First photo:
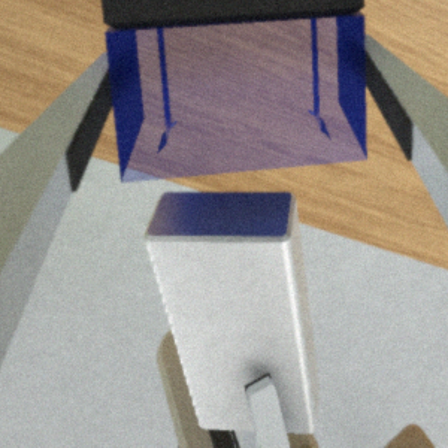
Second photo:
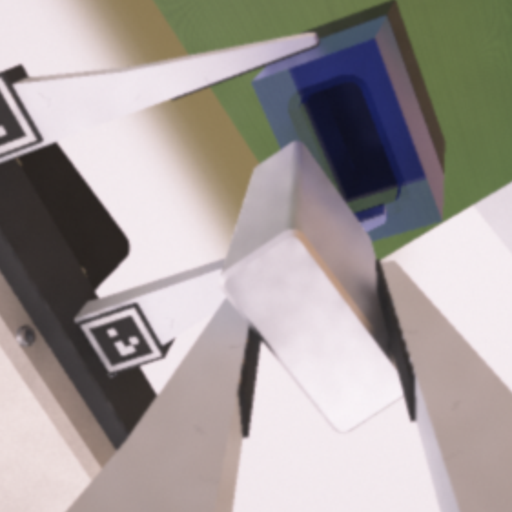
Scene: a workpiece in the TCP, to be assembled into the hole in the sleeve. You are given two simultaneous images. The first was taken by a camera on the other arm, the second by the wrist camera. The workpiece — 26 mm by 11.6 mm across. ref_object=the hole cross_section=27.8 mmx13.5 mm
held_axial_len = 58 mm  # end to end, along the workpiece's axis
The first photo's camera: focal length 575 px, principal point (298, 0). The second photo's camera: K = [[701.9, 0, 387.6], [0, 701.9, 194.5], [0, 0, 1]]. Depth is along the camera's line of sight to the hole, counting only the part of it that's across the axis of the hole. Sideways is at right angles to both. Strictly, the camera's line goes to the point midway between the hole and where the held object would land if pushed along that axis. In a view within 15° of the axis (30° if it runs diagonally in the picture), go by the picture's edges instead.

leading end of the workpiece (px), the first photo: (221, 212)
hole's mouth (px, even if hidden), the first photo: (244, 137)
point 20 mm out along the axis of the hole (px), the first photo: (250, 231)
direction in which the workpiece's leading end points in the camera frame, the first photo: [-0.09, -0.89, -0.44]
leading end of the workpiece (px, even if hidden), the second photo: (313, 206)
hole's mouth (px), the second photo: (349, 153)
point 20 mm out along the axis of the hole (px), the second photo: (334, 192)
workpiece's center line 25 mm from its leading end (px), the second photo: (314, 247)
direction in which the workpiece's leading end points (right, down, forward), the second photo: [-0.11, -0.25, 0.96]
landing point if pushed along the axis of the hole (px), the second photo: (321, 186)
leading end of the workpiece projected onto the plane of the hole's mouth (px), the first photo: (217, 160)
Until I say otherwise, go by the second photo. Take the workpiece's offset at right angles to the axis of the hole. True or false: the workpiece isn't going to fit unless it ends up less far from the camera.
True
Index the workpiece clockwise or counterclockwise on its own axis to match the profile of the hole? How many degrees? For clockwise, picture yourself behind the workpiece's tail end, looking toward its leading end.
13° clockwise
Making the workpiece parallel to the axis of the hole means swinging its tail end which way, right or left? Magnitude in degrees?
7° left
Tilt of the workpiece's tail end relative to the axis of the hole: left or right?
right
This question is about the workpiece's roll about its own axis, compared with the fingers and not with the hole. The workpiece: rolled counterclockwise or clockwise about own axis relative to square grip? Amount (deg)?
31° counterclockwise
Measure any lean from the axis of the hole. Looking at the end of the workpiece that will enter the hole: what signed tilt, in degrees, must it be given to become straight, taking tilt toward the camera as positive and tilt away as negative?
13°
